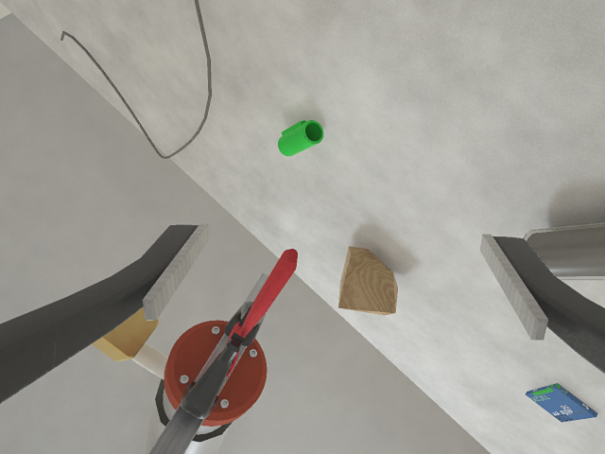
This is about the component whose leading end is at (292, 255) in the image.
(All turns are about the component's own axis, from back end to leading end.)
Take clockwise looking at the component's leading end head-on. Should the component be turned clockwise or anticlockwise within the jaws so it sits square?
clockwise
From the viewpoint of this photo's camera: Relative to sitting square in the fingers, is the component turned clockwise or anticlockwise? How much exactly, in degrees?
21 deg anticlockwise
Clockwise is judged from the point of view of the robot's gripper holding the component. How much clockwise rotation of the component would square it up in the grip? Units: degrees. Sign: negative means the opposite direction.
-21
